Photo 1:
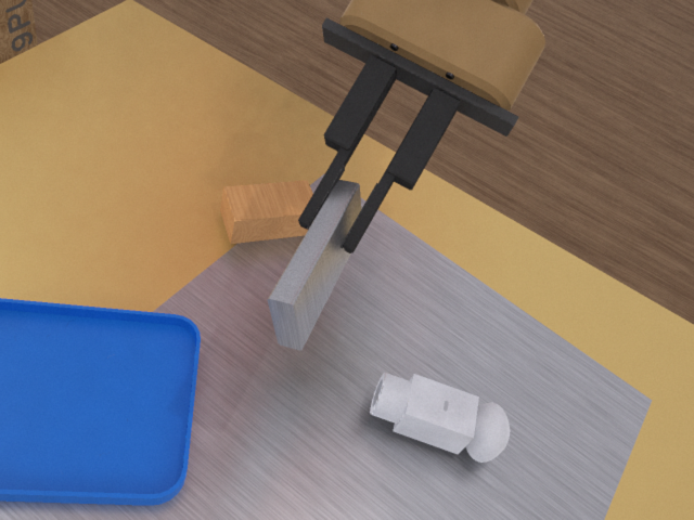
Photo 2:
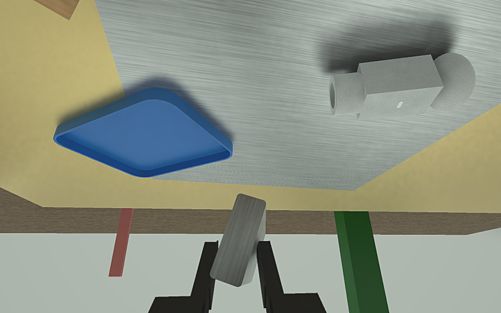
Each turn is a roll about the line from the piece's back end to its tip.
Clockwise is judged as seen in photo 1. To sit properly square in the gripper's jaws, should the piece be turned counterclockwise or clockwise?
Clockwise

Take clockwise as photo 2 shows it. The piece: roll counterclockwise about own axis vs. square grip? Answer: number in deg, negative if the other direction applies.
-19.1

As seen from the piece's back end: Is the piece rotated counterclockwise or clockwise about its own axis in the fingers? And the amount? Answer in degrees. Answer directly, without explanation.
Clockwise, 19.1°

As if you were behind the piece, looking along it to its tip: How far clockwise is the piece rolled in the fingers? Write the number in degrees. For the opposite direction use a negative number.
19.1
